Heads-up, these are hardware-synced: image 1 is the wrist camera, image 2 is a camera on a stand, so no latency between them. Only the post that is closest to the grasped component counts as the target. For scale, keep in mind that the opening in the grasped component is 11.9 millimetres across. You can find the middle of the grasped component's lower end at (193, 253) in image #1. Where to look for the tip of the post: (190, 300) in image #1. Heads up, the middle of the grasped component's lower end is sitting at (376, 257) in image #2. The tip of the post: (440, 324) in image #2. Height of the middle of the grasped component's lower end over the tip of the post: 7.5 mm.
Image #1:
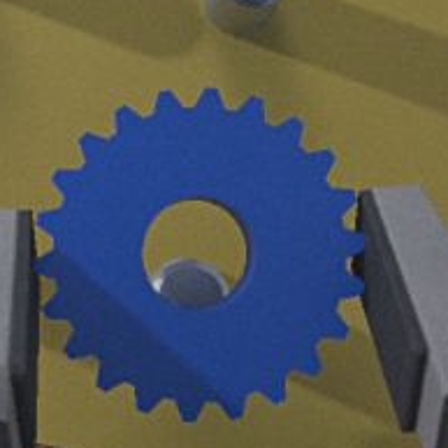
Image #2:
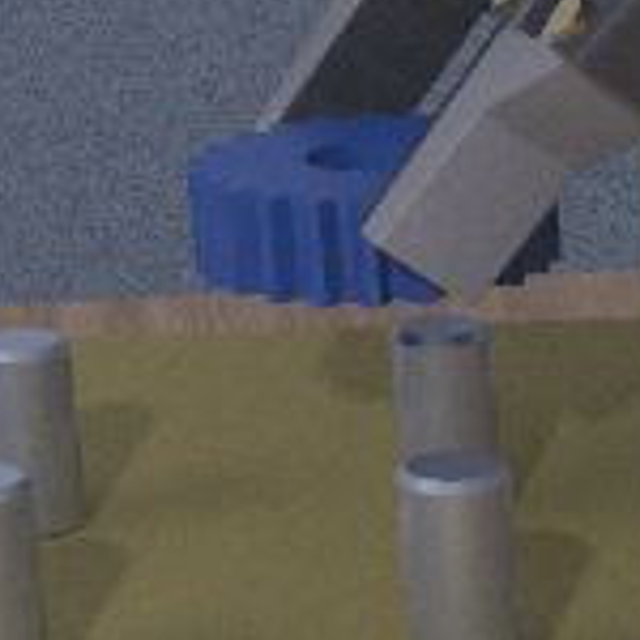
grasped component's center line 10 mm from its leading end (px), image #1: (199, 253)
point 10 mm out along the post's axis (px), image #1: (196, 304)
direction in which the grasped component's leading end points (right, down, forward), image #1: [0.00, 0.04, 1.00]
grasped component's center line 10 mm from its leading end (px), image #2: (367, 158)
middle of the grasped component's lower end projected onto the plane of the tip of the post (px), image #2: (382, 330)
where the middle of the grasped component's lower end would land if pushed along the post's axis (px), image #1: (189, 253)
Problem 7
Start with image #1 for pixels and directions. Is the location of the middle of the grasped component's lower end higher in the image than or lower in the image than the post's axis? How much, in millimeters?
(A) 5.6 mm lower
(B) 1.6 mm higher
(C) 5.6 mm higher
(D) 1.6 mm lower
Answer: C
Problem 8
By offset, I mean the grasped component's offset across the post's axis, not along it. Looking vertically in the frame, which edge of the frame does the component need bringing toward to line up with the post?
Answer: The bottom edge
